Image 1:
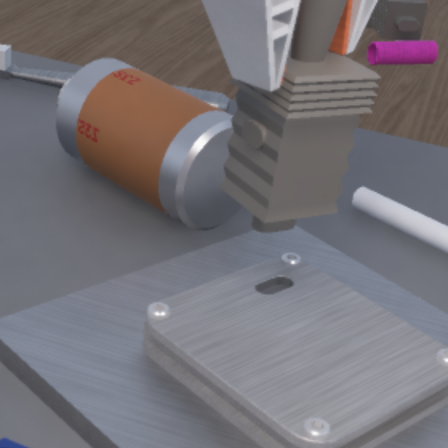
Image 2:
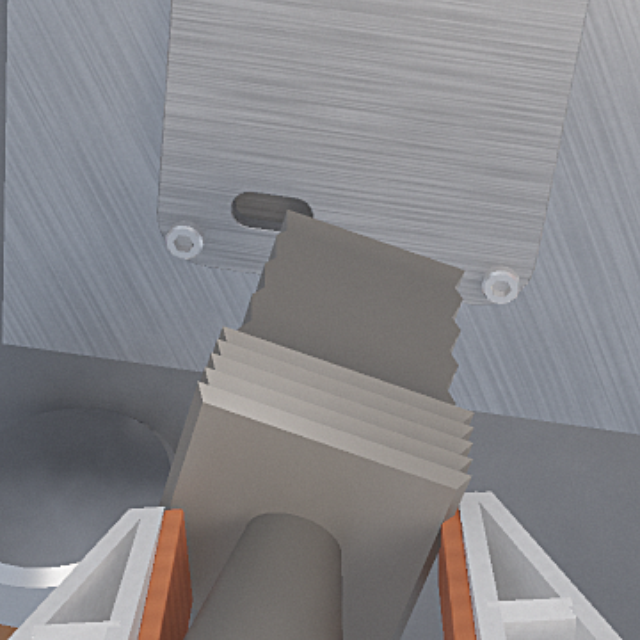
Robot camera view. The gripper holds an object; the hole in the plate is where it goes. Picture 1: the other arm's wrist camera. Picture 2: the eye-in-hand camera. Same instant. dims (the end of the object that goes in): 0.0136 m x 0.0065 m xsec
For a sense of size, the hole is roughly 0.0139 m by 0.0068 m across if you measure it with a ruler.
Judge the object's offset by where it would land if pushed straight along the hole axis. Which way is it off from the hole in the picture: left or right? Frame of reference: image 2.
Right
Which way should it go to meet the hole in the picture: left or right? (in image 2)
Left
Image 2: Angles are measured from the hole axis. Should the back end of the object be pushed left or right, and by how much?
Right, 3°
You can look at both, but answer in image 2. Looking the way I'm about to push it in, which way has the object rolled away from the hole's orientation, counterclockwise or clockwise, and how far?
Clockwise, 10°.
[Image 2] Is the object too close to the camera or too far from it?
Too close
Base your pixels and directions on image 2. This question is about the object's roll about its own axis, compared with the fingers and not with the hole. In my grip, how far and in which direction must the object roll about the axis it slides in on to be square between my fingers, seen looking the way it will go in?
19° counterclockwise
